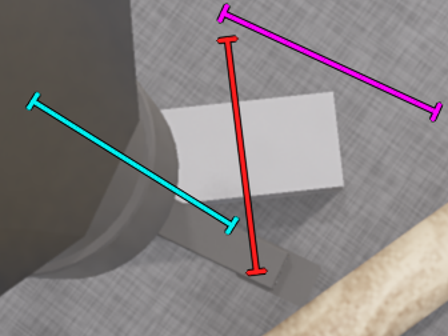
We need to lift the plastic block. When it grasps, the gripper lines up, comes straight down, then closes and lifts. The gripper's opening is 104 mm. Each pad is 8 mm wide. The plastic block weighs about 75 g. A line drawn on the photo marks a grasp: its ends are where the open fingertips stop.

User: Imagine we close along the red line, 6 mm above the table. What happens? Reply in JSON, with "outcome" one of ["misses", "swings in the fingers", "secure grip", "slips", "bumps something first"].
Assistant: {"outcome": "secure grip"}
